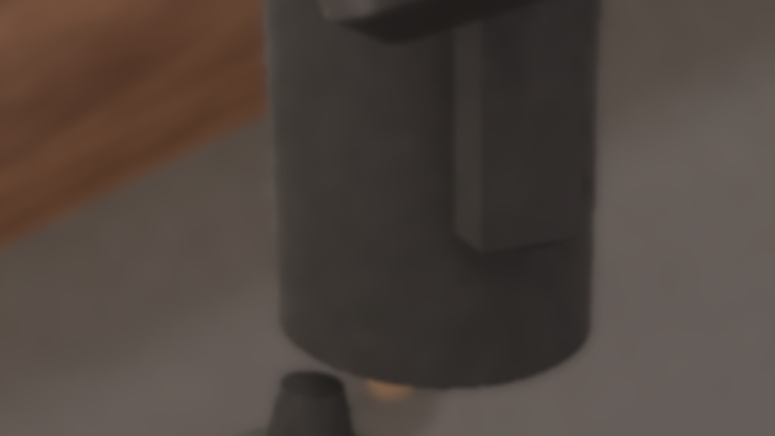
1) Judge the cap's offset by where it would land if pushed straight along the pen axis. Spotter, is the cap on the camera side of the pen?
No
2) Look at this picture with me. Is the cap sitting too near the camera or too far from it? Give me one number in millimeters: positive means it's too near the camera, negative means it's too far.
-5 mm
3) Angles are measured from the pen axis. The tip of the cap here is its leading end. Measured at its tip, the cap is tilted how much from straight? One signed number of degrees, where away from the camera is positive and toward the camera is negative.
+4°
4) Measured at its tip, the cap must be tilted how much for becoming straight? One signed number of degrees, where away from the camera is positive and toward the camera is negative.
-4°
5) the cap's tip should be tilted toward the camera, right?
yes
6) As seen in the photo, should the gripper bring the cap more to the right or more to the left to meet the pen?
It should bring it more to the left.
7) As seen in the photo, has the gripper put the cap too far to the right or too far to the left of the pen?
It has put it too far to the right.
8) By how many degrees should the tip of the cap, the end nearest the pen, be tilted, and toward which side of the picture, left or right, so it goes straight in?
4° to the left
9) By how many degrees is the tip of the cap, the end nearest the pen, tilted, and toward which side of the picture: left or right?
4° to the right
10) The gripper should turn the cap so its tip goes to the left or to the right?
So the tip goes to the left.
